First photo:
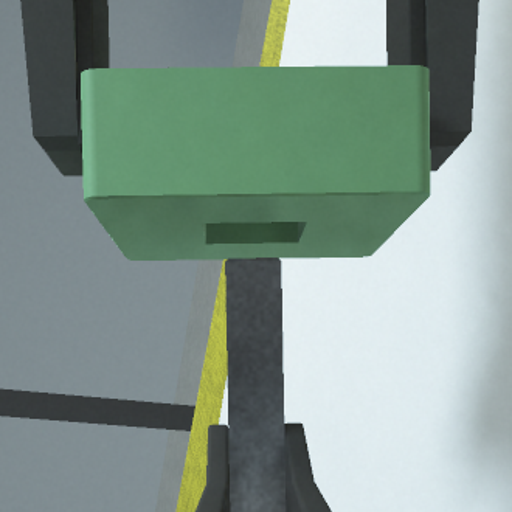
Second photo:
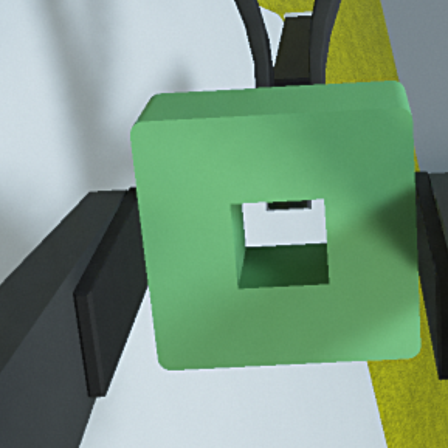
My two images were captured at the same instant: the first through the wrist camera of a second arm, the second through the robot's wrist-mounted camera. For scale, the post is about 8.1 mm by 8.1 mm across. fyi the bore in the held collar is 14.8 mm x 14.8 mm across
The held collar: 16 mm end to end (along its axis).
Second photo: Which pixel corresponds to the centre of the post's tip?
(287, 190)
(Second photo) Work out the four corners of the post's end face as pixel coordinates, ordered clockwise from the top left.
(265, 173), (305, 171), (308, 207), (268, 209)
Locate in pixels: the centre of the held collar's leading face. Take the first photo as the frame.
(253, 233)
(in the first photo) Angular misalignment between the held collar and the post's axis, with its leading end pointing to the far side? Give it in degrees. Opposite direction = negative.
0.0
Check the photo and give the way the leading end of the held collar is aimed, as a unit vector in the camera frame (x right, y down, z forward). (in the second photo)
[0.00, -0.28, 0.96]
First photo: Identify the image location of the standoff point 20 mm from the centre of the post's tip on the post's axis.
(249, 126)
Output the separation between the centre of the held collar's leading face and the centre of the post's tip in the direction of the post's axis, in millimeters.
4.5
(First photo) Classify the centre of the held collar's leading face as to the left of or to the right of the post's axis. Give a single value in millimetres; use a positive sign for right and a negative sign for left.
0.2
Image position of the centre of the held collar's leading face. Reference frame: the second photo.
(284, 205)
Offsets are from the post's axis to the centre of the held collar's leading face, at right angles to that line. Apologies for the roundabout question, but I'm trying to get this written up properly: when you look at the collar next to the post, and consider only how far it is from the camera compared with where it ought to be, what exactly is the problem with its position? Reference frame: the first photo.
It's too far from the camera
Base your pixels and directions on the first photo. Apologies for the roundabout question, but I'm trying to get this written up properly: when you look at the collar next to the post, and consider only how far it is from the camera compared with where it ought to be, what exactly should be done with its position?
Move it closer to the camera
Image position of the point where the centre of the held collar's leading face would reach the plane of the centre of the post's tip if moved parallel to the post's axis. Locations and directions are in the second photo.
(286, 196)
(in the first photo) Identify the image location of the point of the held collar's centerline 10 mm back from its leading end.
(252, 166)
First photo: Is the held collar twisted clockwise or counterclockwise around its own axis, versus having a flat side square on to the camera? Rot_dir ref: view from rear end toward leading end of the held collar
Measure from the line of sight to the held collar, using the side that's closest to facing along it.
Counterclockwise
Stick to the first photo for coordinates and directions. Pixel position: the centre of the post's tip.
(252, 262)
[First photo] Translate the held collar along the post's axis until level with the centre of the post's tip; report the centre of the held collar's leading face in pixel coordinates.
(253, 263)
